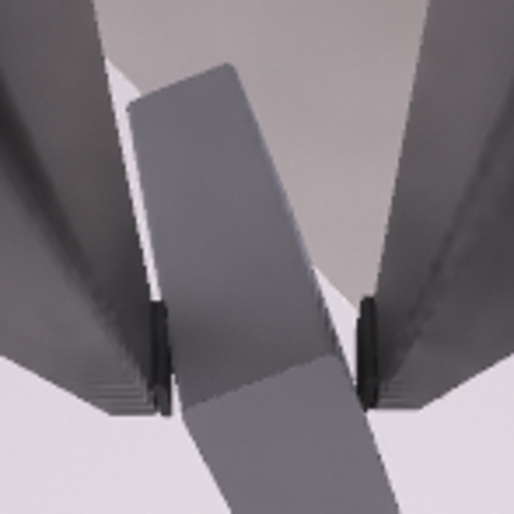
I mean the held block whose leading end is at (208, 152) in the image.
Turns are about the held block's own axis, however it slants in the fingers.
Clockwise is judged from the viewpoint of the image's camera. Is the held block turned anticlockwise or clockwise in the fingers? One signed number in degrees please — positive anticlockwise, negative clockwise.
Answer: 18.8

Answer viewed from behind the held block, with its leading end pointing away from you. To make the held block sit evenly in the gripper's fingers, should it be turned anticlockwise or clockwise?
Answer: Clockwise
